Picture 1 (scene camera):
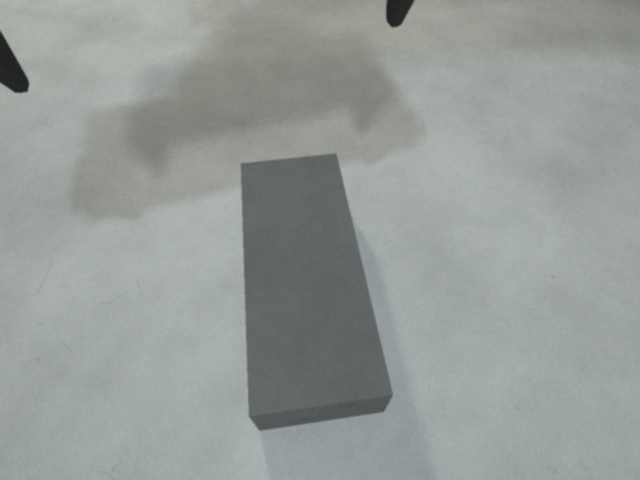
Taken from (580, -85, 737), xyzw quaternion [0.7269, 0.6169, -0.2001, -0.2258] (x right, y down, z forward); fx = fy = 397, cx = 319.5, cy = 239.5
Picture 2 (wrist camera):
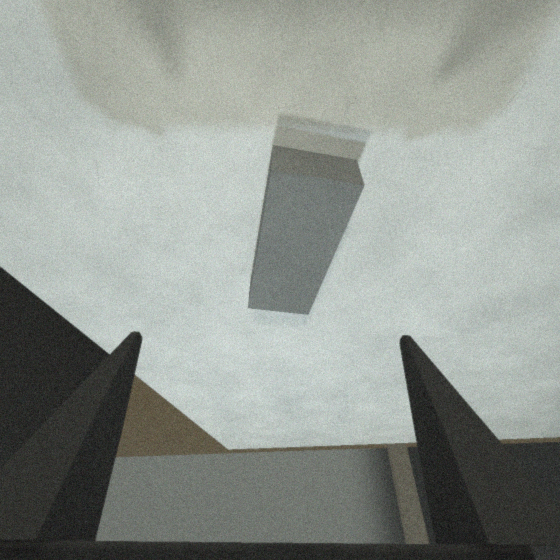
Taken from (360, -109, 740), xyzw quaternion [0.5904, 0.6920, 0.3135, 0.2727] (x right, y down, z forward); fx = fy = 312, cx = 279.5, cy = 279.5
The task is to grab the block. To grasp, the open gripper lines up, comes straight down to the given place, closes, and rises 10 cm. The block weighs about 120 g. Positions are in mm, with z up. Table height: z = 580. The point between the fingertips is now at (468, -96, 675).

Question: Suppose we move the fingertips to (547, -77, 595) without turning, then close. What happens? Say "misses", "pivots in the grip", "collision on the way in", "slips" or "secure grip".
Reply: secure grip

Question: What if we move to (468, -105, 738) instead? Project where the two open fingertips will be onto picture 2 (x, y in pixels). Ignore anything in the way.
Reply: (34, 541) and (427, 544)

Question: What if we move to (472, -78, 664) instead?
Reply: (194, 320) and (429, 323)

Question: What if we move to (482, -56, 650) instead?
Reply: (246, 311) and (451, 314)
